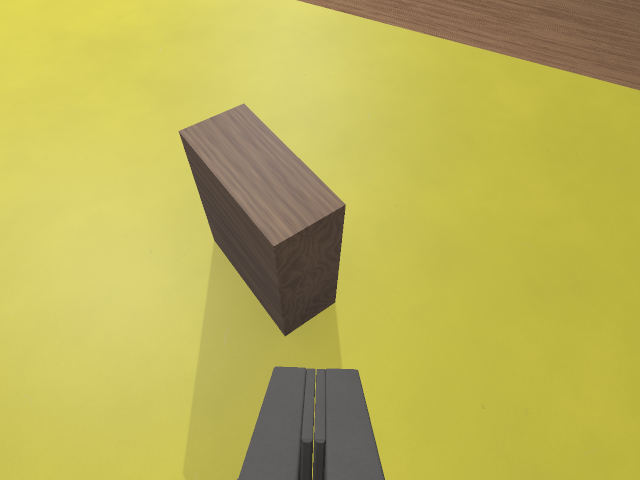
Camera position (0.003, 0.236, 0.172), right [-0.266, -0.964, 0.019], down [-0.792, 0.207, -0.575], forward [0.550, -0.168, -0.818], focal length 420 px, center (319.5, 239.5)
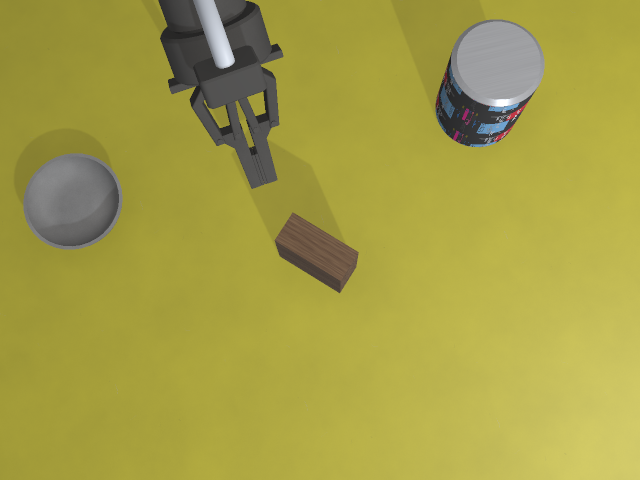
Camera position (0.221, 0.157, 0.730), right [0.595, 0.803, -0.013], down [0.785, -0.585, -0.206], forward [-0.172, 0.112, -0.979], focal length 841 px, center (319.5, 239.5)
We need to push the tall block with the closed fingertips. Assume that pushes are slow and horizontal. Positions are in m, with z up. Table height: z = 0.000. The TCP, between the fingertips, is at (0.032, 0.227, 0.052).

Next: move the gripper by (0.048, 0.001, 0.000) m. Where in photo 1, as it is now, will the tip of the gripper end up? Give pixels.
(276, 255)

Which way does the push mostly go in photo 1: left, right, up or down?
up

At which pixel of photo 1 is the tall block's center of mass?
(265, 226)

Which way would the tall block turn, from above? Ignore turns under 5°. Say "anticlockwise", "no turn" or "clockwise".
no turn

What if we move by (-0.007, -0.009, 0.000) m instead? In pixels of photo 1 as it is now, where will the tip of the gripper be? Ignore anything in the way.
(353, 413)

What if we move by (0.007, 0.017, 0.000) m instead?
(250, 387)

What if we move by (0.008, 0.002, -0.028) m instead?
(301, 396)
